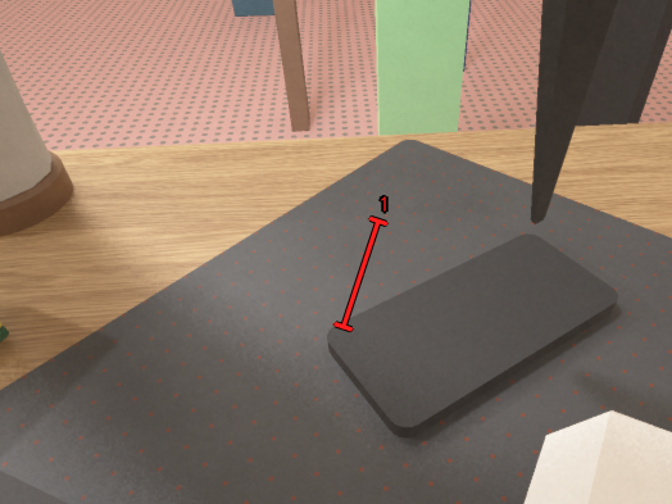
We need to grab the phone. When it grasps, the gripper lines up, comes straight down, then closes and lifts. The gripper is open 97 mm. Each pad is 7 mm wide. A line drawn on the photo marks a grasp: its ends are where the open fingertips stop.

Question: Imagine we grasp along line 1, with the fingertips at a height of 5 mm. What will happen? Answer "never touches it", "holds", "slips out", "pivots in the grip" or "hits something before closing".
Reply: hits something before closing
